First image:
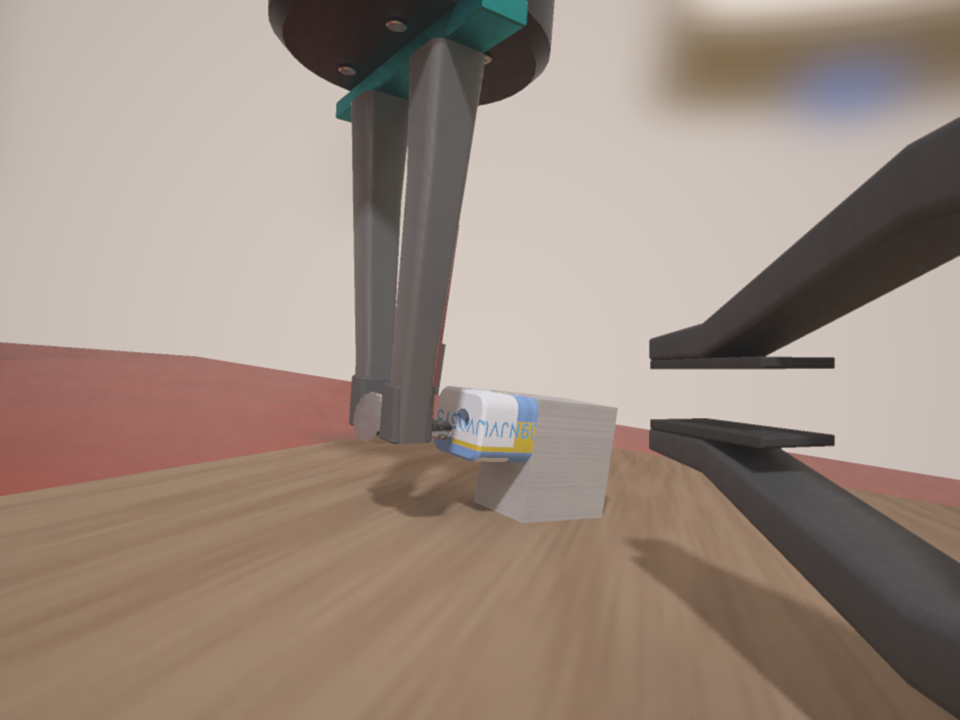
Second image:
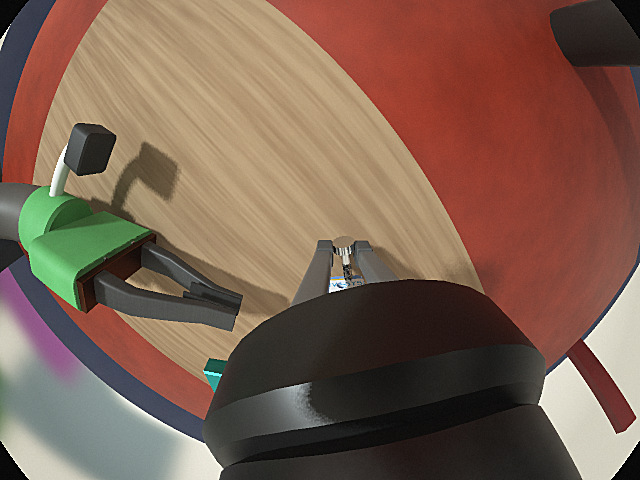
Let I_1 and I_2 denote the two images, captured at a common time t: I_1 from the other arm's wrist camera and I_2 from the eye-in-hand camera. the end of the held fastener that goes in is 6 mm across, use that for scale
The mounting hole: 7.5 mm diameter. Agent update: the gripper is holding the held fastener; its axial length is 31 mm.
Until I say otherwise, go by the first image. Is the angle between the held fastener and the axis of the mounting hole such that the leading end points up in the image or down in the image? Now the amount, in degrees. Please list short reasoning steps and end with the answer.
Leading end at (446, 431)
30 mm back along its center line: (369, 417)
If it were straight, that would be at (361, 426)
The difference has a component of 9.8 px up in the image
At about 3.5 px/mm, that's 9.8 / 3.5 = 2.8 mm
Its rear end leans asin(2.8 / 30) = 5° that way, so its leading end points down in the image
Answer: down, 5°
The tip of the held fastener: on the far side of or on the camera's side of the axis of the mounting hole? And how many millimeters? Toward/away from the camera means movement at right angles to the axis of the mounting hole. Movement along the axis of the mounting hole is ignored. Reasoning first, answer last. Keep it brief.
The first image: leading end at (446, 431), mounting hole at (462, 420)
The second image: leading end at (348, 278), mounting hole at (342, 285)
Let g be the gap along the axis, d the offset away from the first image's camera, and s the offset downward in the first image
s ≈ 3.8 mm
In the first image it looks 4.8 mm out along the axis: 0.8 g + 0.6 d - 0.01 s = 4.8
In the second image it looks 4.7 mm across the axis (right is positive): 0.98 d - 0.19 s = 4.7
Solving: g = 1.9 mm, d = 5.5 mm
Answer: far side, 5.5 mm
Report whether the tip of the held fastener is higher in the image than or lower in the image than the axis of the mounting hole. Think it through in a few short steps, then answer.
Leading end at (446, 431), mounting hole at (462, 420)
Gap along the axis ≈ 1.9 mm
Pushed straight in, it lands at (451, 431)
Its miss has a component of 11.9 px down in the image
Scale that way ≈ 3.15 px/mm
Offset = 11.9 / 3.15 = 3.8 mm
Answer: lower
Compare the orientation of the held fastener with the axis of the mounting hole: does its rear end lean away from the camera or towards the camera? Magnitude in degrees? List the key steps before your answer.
If it were straight, the held fastener would be seen about 55° from end-on
It's seen about 48° from end-on
Its rear end leans 55 - 48 = 7° towards the camera, so its leading end points away from the camera
Answer: towards, 7°
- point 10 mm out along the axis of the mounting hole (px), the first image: (435, 418)
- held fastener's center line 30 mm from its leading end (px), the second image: (343, 242)
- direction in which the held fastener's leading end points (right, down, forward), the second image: [0.18, 0.84, 0.51]
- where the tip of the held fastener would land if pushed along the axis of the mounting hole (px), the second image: (348, 280)
